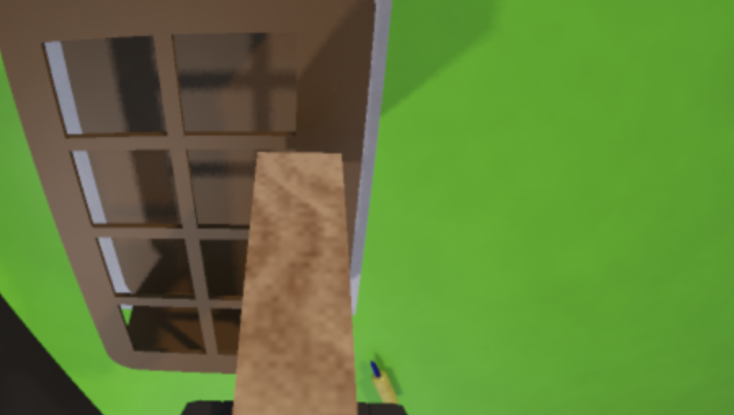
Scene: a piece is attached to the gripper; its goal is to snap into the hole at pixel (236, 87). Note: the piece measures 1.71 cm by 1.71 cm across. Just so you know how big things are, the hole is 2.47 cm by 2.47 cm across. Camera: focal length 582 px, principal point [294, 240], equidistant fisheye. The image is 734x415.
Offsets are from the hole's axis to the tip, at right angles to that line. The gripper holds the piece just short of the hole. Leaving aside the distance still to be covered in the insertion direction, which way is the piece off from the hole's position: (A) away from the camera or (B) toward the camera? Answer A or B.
A
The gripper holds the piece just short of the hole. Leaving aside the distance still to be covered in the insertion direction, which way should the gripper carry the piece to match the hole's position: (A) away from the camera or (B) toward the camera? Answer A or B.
B
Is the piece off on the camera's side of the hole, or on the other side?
the other side
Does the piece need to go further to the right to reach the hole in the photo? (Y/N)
N
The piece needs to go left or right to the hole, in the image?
Left
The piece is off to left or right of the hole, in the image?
Right
